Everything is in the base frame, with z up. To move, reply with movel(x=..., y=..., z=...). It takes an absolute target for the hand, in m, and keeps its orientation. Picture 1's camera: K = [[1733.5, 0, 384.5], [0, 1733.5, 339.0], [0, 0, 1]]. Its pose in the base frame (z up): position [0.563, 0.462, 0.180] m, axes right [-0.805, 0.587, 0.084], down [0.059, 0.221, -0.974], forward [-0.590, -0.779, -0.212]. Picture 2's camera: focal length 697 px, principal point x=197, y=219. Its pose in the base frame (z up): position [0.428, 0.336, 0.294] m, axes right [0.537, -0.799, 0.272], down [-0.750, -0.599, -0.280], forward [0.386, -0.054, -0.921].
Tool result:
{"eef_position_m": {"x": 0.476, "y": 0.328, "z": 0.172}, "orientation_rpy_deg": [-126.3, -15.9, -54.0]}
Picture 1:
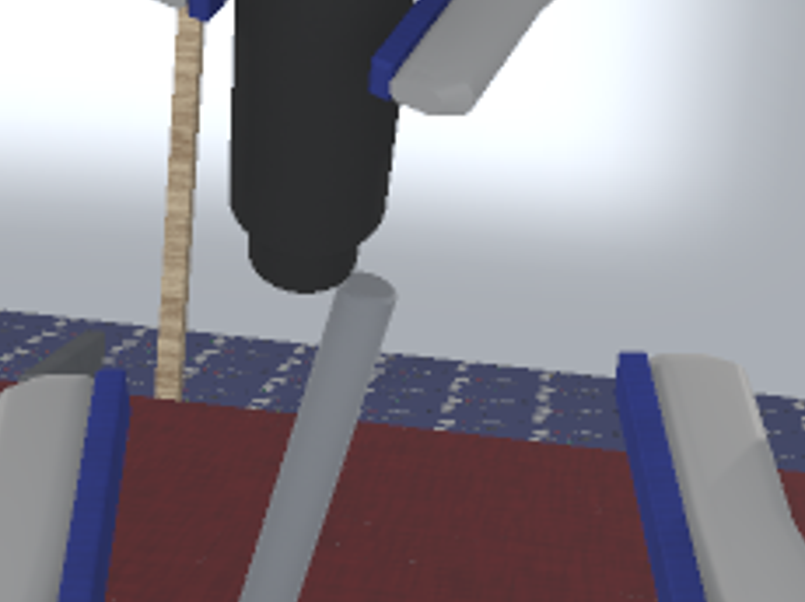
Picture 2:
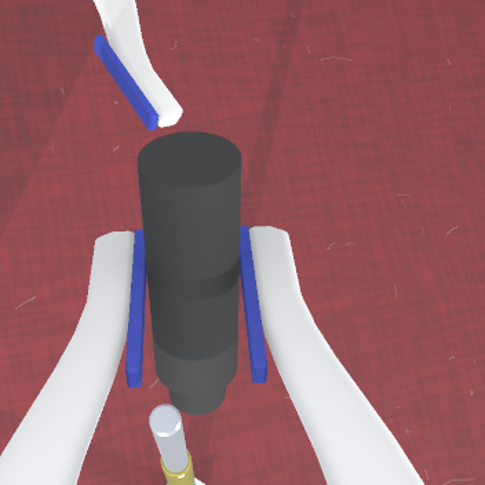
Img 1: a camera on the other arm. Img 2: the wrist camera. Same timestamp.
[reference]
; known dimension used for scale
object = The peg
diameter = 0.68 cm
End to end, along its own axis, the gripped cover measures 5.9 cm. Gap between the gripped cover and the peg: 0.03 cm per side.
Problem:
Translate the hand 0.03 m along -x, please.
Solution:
movel(x=0.446, y=0.328, z=0.172)
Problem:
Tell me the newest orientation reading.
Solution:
[-126.3, -15.9, -54.0]
